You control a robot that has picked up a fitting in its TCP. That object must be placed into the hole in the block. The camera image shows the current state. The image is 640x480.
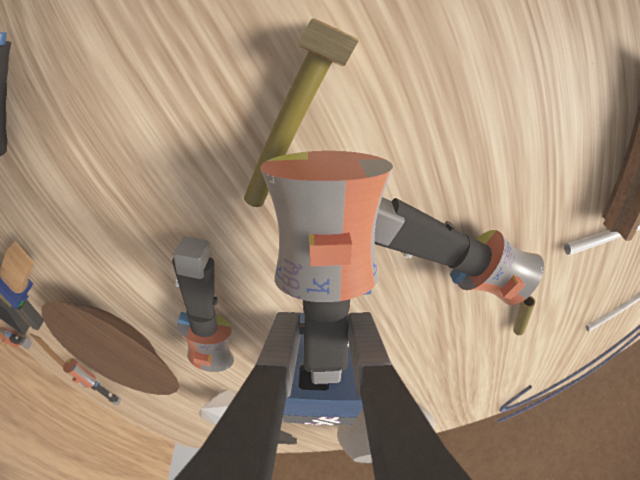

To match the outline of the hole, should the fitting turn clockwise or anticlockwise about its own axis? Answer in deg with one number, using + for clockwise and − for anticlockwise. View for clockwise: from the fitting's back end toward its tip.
+3
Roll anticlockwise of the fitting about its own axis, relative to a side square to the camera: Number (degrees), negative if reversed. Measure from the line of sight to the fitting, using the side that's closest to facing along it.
+4
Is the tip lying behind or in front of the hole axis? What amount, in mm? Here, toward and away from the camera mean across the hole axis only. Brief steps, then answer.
Tip at [325, 371], hole at [313, 376]
Gap along the axis ≈ 2.3 mm
Pushed straight in, it lands at [325, 374]
Its miss has a component of 4.4 px away from the viewer
Scale that way ≈ 2.16 px/mm
Offset = 4.4 / 2.16 = 2.0 mm
=> Behind, 2.0 mm
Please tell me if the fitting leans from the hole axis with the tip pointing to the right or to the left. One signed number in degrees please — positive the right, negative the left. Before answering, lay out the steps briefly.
Tip at [325, 371]
50 mm back along its center line: [326, 280]
If it were straight, that would be at [343, 288]
The difference has a component of 17.8 px to the left
At about 3.71 px/mm, that's 17.8 / 3.71 = 4.8 mm
Its back end leans asin(4.8 / 50) = 6° that way, so its tip points to the right
=> +6
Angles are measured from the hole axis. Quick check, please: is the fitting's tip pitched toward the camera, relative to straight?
Yes
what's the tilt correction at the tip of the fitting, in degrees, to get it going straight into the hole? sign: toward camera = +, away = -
-2°
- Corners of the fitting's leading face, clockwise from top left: [311, 361], [337, 360], [340, 382], [312, 383]
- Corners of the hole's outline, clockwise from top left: [300, 363], [328, 365], [328, 390], [298, 388]
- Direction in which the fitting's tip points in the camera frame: [0.01, 0.83, 0.56]
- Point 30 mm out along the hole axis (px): [319, 337]
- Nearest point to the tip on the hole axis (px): [314, 374]
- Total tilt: 6°
